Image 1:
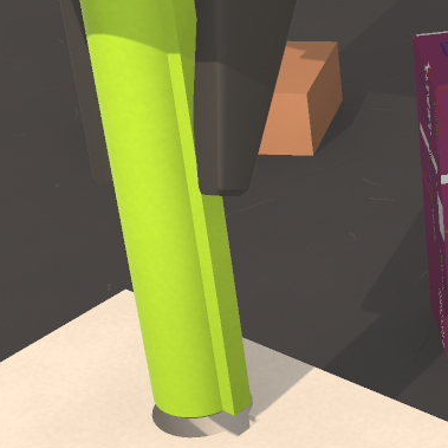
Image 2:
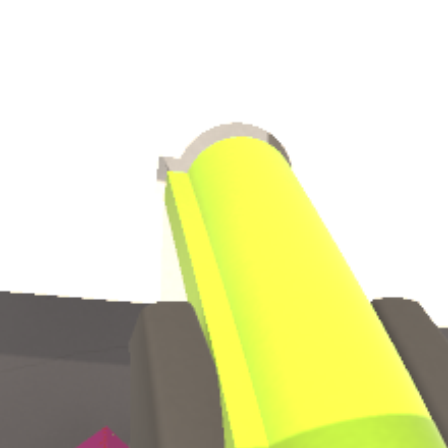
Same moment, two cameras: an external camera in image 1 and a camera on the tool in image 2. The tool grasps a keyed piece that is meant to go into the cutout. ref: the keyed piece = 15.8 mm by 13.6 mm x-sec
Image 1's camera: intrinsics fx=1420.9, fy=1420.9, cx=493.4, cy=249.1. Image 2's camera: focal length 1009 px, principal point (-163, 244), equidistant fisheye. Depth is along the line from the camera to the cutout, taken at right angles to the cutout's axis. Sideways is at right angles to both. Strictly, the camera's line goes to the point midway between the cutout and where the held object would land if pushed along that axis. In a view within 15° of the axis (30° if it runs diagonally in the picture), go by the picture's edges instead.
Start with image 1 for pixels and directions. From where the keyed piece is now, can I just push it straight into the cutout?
Yes. It's lined up and straight, so slide it straight in.
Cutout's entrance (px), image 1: (202, 407)
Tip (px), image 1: (200, 394)
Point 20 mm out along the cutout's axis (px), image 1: (183, 293)
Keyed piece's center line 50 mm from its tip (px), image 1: (149, 85)
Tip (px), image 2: (238, 189)
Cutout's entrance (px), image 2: (234, 182)
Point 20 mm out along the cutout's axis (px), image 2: (263, 248)
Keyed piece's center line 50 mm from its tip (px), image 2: (332, 421)
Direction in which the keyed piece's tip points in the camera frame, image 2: [0.21, -0.39, 0.89]
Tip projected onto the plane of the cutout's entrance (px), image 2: (235, 183)
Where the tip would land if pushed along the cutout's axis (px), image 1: (202, 406)
